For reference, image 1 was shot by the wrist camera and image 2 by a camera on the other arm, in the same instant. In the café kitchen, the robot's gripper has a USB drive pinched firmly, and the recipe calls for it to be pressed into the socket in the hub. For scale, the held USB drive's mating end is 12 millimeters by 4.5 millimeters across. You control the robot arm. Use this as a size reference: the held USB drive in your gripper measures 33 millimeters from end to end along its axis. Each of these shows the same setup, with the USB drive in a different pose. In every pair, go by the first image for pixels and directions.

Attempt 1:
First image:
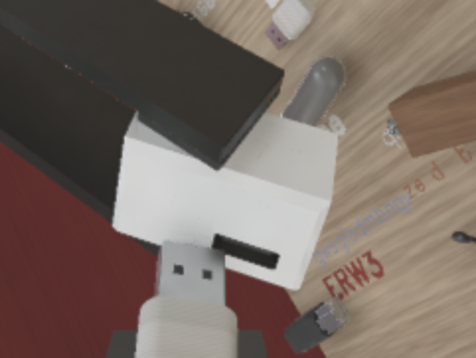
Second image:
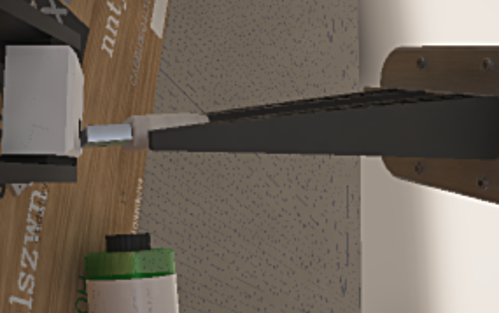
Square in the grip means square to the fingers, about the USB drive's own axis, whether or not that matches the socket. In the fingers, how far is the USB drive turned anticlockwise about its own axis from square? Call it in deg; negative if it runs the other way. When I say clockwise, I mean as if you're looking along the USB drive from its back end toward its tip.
-14

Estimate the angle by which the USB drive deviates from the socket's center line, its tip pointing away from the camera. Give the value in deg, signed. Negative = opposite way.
5

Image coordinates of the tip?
(191, 252)

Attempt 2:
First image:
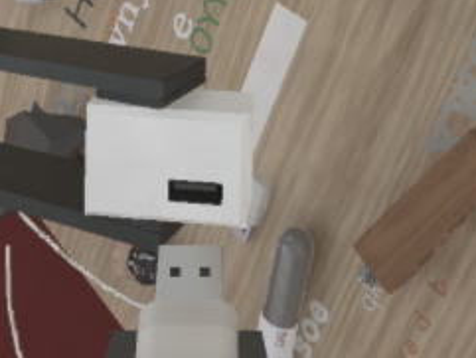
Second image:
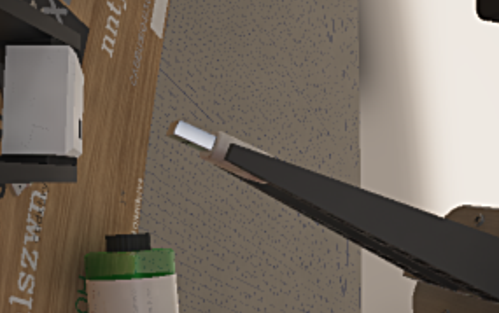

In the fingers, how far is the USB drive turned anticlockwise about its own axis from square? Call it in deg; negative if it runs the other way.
0

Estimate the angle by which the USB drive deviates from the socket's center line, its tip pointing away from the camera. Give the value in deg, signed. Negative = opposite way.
-21

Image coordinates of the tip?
(191, 252)

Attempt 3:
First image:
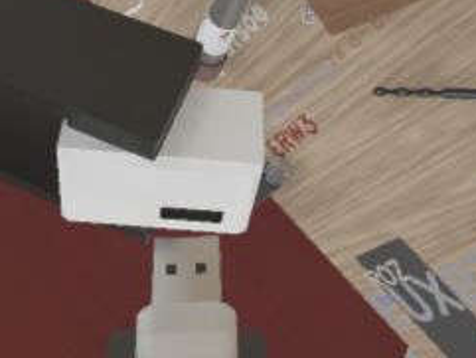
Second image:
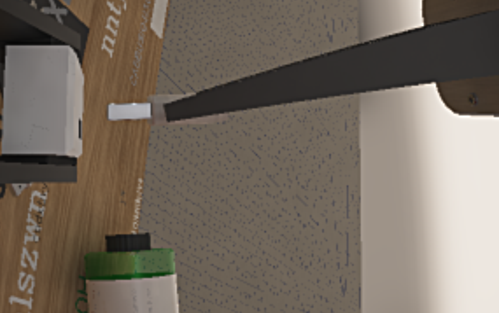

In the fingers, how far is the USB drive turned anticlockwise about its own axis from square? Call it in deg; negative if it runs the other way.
0

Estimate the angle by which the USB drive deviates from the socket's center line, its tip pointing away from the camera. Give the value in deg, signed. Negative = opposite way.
3

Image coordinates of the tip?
(187, 242)

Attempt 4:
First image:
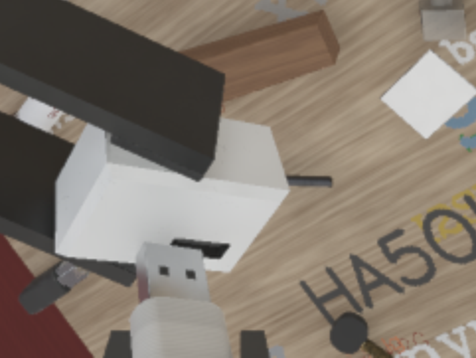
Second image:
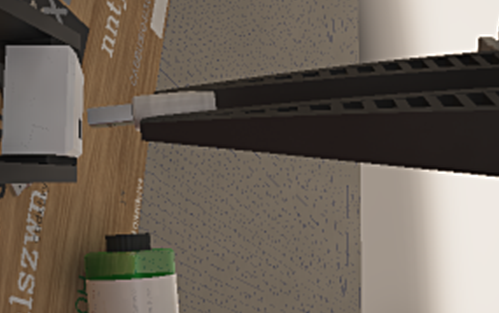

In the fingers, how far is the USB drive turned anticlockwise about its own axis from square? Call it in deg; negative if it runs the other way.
-25

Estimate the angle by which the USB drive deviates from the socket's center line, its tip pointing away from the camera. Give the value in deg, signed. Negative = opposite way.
7

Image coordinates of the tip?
(168, 253)

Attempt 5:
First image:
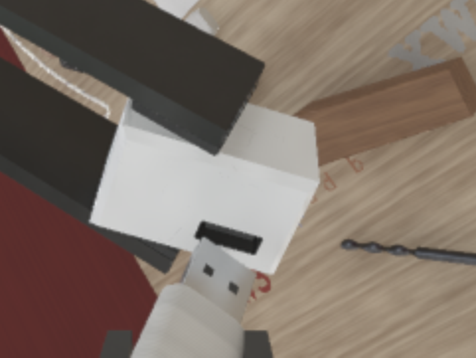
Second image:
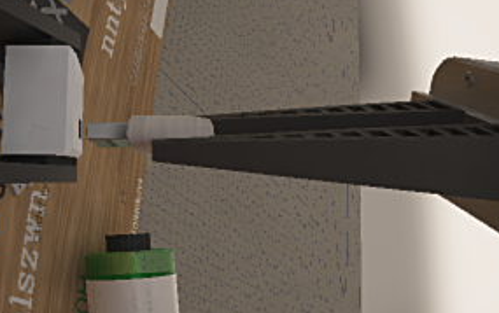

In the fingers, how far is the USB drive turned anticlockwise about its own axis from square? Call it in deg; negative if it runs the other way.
-27

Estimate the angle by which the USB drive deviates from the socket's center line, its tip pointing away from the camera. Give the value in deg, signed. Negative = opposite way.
4

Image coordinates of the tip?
(225, 261)
